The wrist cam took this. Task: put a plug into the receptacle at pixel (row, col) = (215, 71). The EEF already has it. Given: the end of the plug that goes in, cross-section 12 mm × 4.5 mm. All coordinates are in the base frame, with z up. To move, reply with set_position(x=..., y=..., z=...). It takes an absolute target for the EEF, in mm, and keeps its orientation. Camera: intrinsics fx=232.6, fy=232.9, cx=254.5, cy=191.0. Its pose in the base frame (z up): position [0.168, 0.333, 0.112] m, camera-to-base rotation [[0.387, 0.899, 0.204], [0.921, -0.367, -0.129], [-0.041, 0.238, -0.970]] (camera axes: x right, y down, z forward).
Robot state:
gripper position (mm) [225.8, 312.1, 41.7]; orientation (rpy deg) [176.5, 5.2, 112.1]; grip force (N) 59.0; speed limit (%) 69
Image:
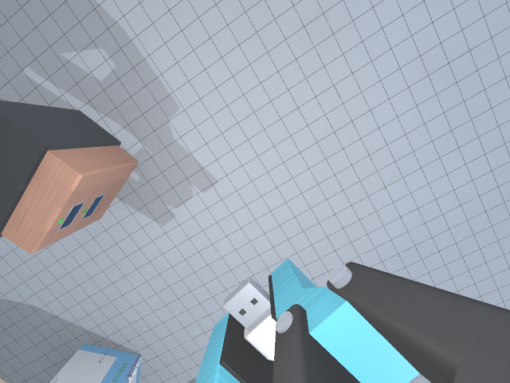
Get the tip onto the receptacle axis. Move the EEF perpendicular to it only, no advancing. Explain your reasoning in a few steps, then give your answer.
Now at [225.8, 312.1, 41.7]
Move by [13.9, -25.9, -19.8]
x: 225.8 + 13.9 = 239.7
y: 312.1 - 25.9 = 286.2
z: 41.7 - 19.8 = 21.9
=> set_position(x=239.7, y=286.2, z=21.9)

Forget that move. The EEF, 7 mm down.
set_position(x=225.8, y=312.1, z=34.7)
